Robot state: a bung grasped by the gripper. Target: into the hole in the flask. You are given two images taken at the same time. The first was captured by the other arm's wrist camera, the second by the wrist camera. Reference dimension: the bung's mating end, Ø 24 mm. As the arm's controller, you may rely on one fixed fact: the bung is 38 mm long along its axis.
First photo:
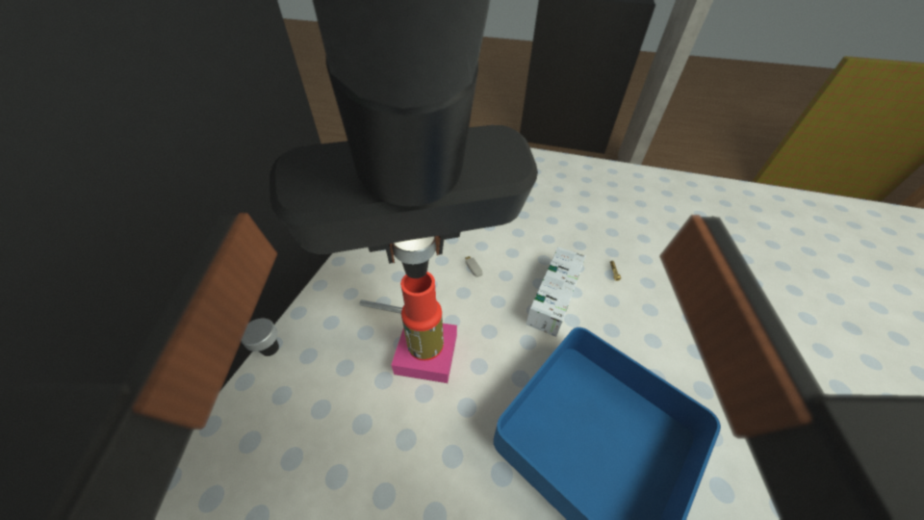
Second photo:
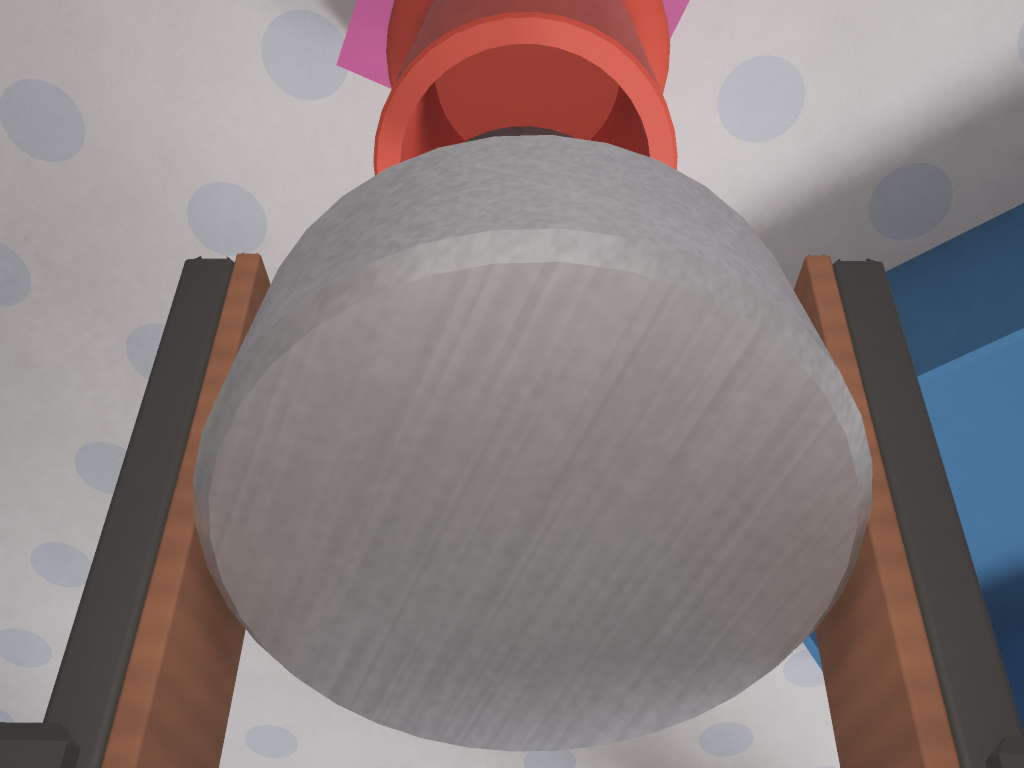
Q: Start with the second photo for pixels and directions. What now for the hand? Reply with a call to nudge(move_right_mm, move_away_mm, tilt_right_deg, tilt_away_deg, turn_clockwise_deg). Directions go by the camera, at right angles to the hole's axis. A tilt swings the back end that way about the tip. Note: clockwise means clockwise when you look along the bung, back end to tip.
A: nudge(0.1, 0.0, -1, 0, 0)
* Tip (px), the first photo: (416, 270)
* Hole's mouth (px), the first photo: (417, 282)
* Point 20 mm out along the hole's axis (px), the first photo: (415, 266)
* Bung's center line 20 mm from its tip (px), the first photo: (414, 253)
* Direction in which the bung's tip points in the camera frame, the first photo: [-0.03, 0.69, 0.72]
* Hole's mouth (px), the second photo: (524, 173)
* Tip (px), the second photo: (522, 237)
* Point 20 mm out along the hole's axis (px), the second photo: (522, 261)
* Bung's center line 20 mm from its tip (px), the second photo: (526, 360)
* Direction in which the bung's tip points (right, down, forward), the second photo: [0.00, -0.54, 0.84]
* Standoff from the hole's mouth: 15.3 mm
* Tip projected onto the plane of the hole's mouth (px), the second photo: (524, 173)
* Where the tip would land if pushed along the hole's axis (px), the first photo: (417, 282)
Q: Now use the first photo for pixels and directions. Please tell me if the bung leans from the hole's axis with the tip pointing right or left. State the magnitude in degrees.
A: 1° left
